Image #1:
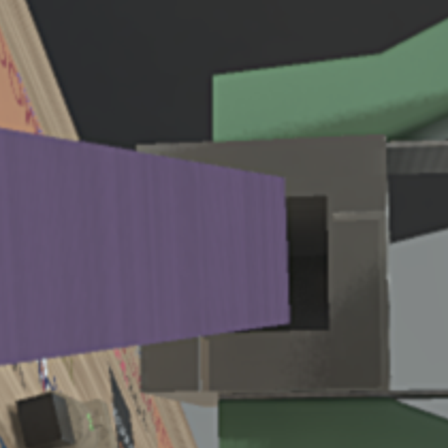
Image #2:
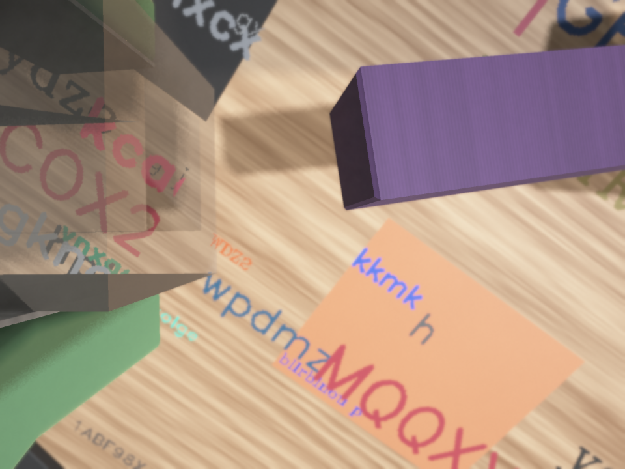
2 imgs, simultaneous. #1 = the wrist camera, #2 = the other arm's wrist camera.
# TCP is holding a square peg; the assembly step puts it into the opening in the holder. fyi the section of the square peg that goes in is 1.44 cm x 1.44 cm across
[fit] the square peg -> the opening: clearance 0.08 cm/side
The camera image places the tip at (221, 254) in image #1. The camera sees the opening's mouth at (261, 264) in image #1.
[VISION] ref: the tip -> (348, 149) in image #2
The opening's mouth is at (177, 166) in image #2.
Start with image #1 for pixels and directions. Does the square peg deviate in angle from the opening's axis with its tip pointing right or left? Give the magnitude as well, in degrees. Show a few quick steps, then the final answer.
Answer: Tip at (221, 254)
30 mm back along its center line: (86, 253)
If it were straight, that would be at (170, 196)
The difference has a component of 86.9 px left
At about 12.2 px/mm, that's 86.9 / 12.2 = 7.1 mm
Its tail end leans asin(7.1 / 30) = 14° that way, so its tip points right
Final answer: Right, 14 degrees
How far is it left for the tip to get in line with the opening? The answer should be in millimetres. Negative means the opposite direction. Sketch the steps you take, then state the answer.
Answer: Tip at (221, 254), opening at (261, 264)
Gap along the axis ≈ 21.2 mm
Pushed straight in, it lands at (245, 281)
Its miss has a component of 15.4 px left
Scale that way ≈ 8.34 px/mm
Offset = 15.4 / 8.34 = 1.8 mm
Final answer: -1.8
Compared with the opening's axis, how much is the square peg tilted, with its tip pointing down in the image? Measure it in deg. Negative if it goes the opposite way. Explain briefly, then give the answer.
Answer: Tip at (221, 254)
30 mm back along its center line: (86, 253)
If it were straight, that would be at (170, 196)
The difference has a component of 52.1 px down in the image
At about 12.43 px/mm, that's 52.1 / 12.43 = 4.2 mm
Its tail end leans asin(4.2 / 30) = 8° that way, so its tip points up in the image
Final answer: -8
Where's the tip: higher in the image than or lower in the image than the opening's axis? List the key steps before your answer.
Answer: Tip at (221, 254), opening at (261, 264)
Gap along the axis ≈ 21.2 mm
Pushed straight in, it lands at (245, 281)
Its miss has a component of 16.0 px down in the image
Scale that way ≈ 8.38 px/mm
Offset = 16.0 / 8.38 = 1.9 mm
Final answer: Lower
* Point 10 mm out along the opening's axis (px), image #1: (251, 251)
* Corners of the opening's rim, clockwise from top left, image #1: (194, 200), (327, 195), (329, 330), (196, 333)
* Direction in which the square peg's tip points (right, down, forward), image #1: [0.36, -0.14, 0.92]
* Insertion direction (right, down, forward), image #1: [0.13, 0.00, 0.99]
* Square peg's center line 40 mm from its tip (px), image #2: (617, 117)
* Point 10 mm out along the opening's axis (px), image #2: (256, 164)
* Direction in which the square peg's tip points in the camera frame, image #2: [-0.97, 0.15, -0.17]
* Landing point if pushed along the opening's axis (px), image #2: (183, 154)
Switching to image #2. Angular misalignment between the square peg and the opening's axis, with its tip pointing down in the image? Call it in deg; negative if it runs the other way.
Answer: 5
